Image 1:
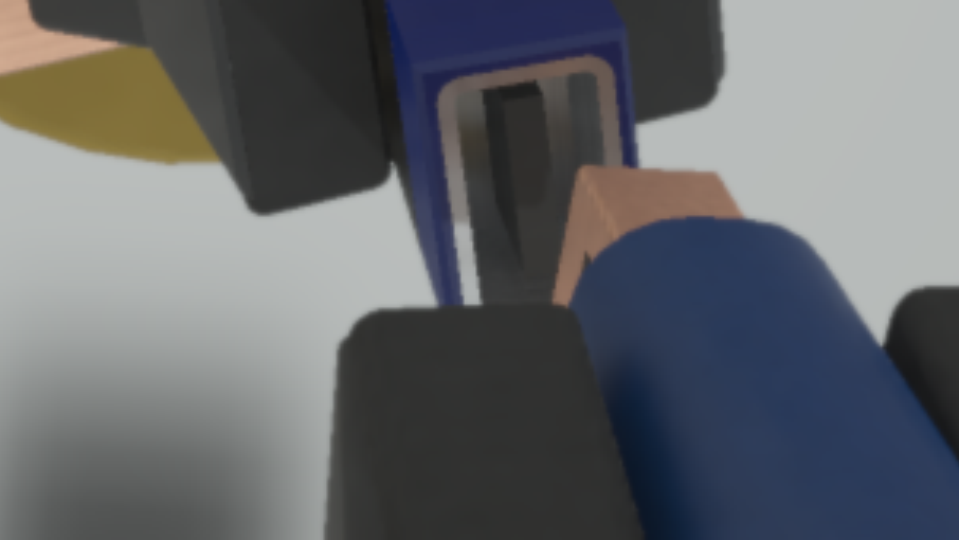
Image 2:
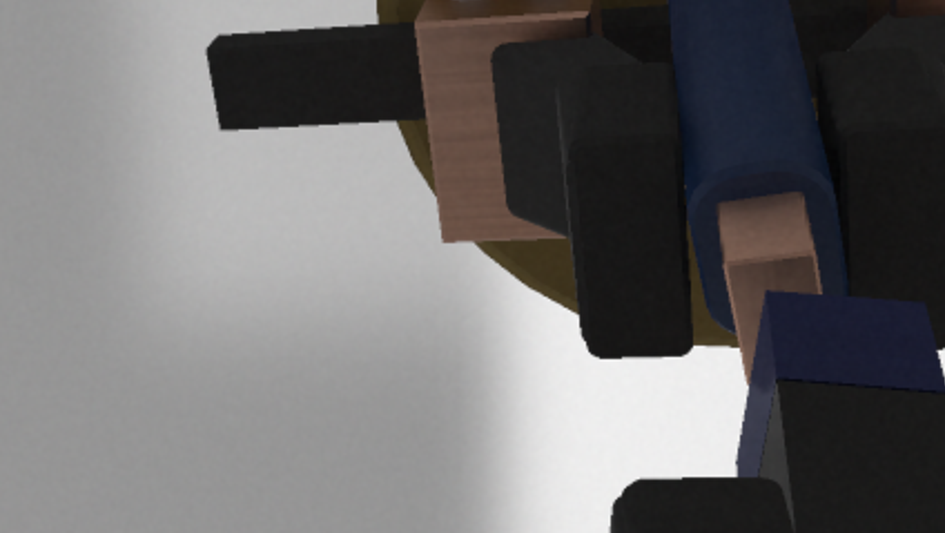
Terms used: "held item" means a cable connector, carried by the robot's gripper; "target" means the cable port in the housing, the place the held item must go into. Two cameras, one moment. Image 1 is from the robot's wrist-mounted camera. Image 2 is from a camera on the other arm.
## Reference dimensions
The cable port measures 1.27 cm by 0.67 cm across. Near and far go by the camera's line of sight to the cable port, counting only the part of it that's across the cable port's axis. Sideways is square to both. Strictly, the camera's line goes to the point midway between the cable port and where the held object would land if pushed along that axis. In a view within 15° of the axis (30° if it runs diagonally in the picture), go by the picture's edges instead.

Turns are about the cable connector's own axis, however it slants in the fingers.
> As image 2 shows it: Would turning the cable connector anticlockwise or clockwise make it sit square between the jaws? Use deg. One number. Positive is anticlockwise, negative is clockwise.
-6
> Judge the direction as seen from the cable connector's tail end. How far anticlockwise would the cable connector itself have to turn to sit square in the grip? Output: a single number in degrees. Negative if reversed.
6
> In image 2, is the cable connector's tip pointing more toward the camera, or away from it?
toward
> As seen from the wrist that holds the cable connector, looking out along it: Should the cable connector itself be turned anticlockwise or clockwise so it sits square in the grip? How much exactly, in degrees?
anticlockwise, 6°
